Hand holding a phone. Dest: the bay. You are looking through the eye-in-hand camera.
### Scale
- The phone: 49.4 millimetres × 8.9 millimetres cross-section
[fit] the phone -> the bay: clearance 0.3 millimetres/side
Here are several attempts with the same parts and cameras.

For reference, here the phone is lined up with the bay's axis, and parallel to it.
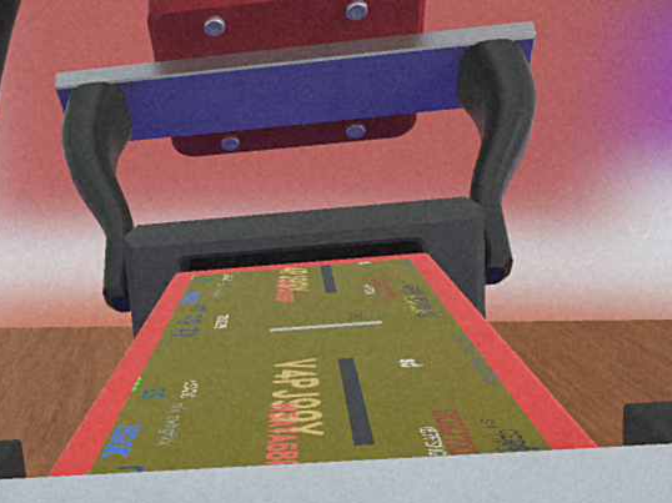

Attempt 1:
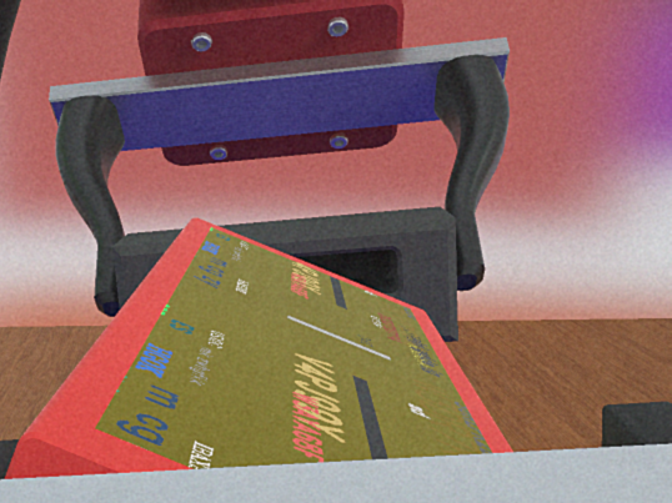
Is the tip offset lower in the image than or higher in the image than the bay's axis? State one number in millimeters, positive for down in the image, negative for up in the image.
-3.5
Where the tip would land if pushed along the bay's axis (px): (299, 265)
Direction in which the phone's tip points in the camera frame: [0.11, -0.27, 0.96]
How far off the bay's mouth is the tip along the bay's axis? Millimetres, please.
Unclear when looking along the axis: roughly 4 to 27 mm. A side view would help.

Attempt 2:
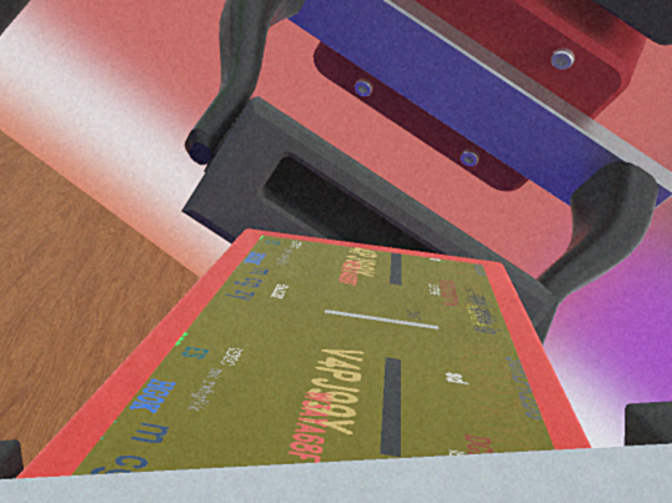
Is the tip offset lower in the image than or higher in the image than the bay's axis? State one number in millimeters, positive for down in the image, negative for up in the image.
3.1
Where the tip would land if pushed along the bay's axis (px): (364, 256)
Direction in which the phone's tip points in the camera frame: [0.22, -0.30, 0.93]
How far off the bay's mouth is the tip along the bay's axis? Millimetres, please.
Unclear when looking along the axis: roughly 0 to 17 mm. A side view would help.

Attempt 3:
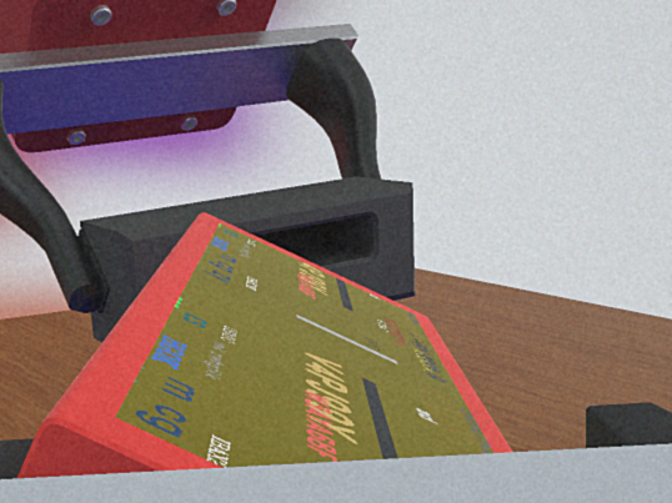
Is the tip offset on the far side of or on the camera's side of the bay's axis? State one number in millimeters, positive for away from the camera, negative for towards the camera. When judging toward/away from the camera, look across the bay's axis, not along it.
-7.4
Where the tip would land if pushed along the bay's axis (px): (247, 268)
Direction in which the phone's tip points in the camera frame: [0.11, -0.27, 0.96]
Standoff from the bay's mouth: 22.9 mm

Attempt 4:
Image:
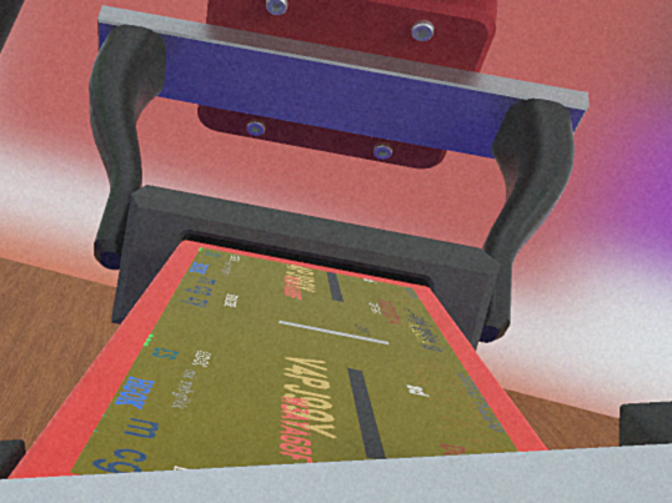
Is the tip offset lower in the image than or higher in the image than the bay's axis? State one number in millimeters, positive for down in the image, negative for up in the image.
0.1
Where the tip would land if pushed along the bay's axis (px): (300, 280)
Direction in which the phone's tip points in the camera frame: [0.11, -0.27, 0.96]
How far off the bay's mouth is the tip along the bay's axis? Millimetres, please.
Unclear when looking along the axis: roughly 0 to 9 mm. A side view would help.

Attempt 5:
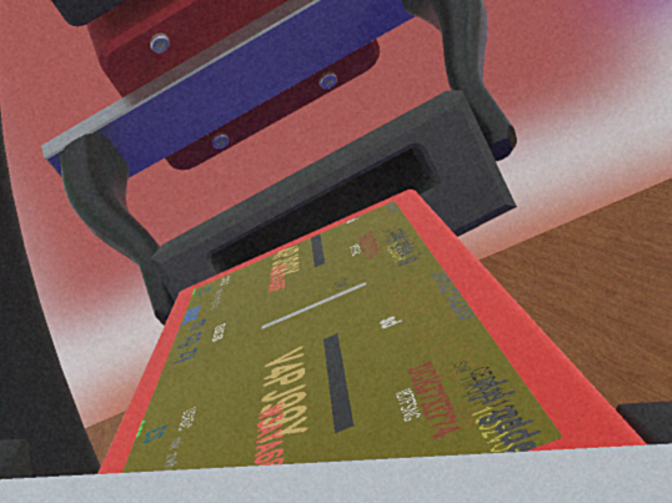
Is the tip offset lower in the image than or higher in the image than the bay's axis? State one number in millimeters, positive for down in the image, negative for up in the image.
4.9
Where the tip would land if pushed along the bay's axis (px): (299, 244)
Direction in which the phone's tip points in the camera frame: [0.11, -0.31, 0.95]
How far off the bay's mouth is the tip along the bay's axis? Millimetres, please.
Unclear when looking along the axis: roughly 5 to 28 mm. A side view would help.

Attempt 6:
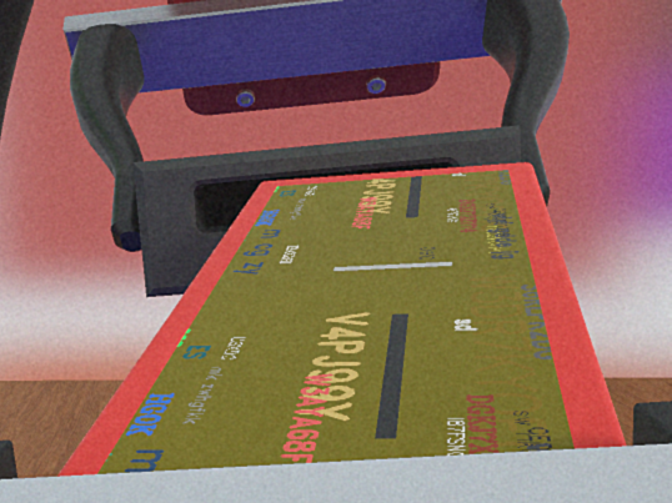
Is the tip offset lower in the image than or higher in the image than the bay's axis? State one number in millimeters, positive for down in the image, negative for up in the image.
-0.8
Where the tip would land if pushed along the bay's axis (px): (388, 194)
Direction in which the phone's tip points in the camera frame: [0.24, -0.41, 0.88]
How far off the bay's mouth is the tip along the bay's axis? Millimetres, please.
Unclear when looking along the axis: roughly 0 to 10 mm. A side view would help.

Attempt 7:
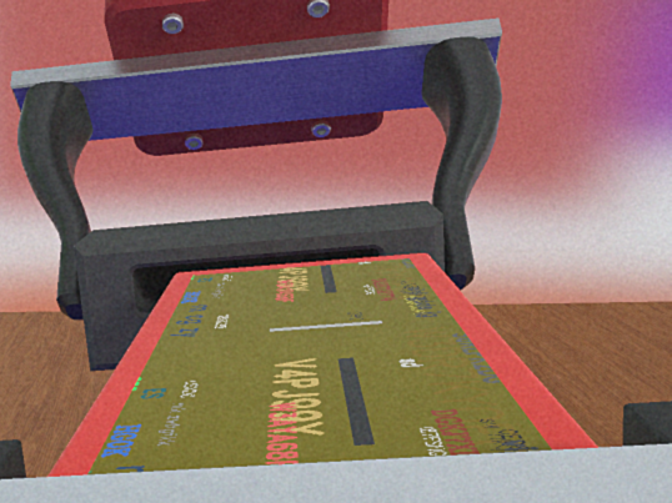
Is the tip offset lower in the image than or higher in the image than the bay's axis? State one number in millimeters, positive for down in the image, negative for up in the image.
-0.9
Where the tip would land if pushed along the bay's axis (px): (300, 278)
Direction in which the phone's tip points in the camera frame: [0.11, -0.27, 0.96]
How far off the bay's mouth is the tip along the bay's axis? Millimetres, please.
Unclear when looking along the axis: roughly 0 to 11 mm. A side view would help.
